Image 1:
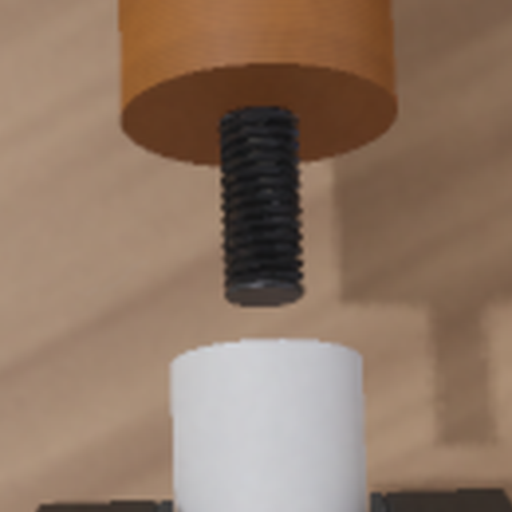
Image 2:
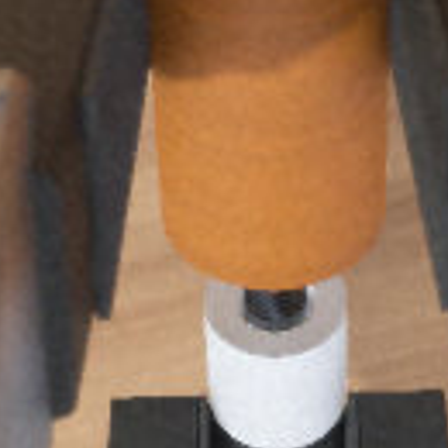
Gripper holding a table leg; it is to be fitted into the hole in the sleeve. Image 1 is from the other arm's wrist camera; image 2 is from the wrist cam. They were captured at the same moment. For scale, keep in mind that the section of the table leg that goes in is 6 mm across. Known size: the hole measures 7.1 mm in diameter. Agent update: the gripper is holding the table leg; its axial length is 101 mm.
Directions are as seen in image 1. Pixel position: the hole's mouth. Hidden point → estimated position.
(266, 363)

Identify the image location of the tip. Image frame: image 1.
(264, 297)

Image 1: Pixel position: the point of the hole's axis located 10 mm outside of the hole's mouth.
(262, 230)

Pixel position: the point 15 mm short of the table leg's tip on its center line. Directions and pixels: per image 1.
(257, 95)

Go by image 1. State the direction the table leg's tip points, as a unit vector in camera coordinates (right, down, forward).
[0.03, 0.99, -0.10]

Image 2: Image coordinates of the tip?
(275, 302)

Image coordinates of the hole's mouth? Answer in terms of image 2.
(275, 299)

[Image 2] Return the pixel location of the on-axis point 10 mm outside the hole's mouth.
(273, 228)

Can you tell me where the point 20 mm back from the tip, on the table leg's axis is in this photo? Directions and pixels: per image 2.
(271, 147)

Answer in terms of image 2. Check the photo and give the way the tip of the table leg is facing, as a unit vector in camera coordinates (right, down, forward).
[0.02, 0.82, 0.57]

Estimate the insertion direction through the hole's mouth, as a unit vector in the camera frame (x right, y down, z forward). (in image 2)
[0.02, 0.82, 0.57]

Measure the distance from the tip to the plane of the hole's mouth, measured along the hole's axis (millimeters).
4

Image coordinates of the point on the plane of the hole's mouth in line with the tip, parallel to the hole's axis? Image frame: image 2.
(276, 329)

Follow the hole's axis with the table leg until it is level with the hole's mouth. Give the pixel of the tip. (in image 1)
(266, 351)

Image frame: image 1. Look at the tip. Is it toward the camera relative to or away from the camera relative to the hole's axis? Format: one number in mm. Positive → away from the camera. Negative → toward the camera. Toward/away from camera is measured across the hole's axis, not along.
-4

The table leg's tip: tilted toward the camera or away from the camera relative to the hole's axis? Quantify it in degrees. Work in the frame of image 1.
0°

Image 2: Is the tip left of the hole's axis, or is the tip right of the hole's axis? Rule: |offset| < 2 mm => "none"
none
